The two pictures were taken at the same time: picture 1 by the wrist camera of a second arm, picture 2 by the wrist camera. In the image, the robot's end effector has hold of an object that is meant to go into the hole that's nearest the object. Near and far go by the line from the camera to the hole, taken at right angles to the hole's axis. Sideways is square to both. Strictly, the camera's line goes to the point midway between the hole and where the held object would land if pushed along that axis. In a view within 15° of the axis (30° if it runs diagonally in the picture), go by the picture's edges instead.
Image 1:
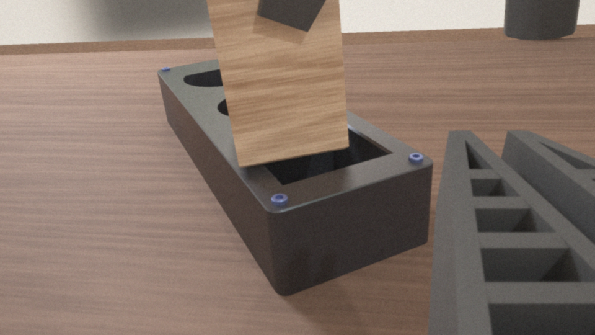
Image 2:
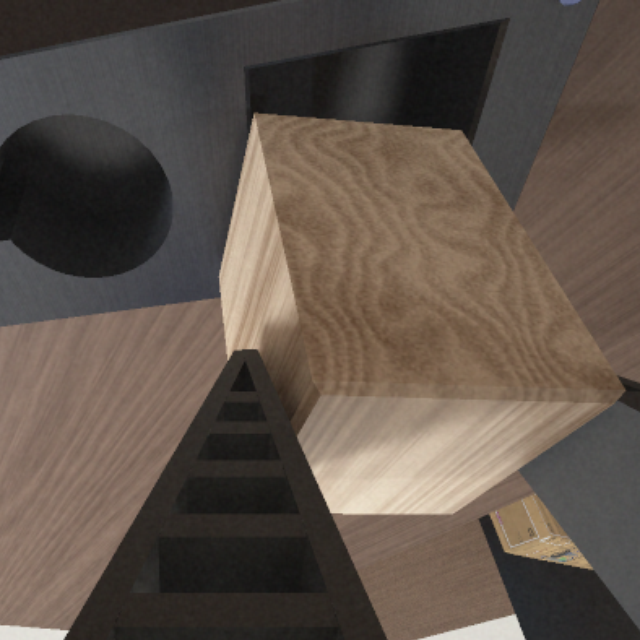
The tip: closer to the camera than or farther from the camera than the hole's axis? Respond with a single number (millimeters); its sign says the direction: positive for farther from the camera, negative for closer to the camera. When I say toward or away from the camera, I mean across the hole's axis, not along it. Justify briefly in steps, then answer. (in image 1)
Image 1: tip at (286, 136), hole at (312, 145)
Image 2: tip at (323, 209), hole at (358, 164)
Let g be the gap along the axis, d the offset away from image 1's camera, and s the offset to the right in image 1
s ≈ -9.8 mm
In image 1 it looks 4.2 mm out along the axis: 0.91 g + 0.42 d + 0.01 s = 4.2
In image 2 it looks 4.8 mm out along the axis: 0.57 g - 0.62 d - 0.55 s = 4.8
Solving: g = 3.0 mm, d = 3.7 mm
Final answer: +3.7
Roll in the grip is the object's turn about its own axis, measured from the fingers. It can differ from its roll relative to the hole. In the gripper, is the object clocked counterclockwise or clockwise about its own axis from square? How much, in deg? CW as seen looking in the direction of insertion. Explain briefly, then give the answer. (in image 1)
Across its tip, its midline runs from (238, 145) to (332, 128)
Square in the fingers, that would run from (239, 147) to (331, 126)
So it's rolled about 6° clockwise
Final answer: 6 deg clockwise
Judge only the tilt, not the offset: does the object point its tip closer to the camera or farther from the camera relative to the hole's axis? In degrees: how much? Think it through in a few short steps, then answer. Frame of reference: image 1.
Tip at (286, 136)
30 mm back along its center line: (275, 61)
If it were straight, that would be at (279, 60)
The difference has a component of 0.5 px closer to the camera
At about 0.73 px/mm, that's 0.5 / 0.73 = 0.7 mm
Its rear end leans asin(0.7 / 30) = 1° that way, so its tip points farther from the camera
Final answer: 1 deg farther
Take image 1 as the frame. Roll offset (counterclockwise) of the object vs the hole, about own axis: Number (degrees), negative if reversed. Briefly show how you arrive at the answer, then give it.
Across its tip, its midline runs from (238, 145) to (332, 128)
Matched to the hole, that would run from (241, 150) to (328, 124)
So it's rolled about 15° clockwise
Final answer: -15
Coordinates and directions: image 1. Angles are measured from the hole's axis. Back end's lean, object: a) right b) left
b
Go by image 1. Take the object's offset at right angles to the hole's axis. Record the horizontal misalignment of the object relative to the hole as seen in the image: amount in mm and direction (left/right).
9.8 mm left
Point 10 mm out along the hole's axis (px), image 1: (310, 121)
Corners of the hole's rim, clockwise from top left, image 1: (241, 139), (333, 116), (390, 152), (283, 183)
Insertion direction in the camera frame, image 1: [0.07, 0.88, 0.46]
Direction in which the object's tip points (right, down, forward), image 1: [0.11, 0.87, 0.48]
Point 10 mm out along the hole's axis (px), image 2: (370, 191)
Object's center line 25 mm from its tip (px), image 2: (348, 292)
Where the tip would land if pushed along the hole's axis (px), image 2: (320, 201)
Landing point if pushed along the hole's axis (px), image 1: (286, 143)
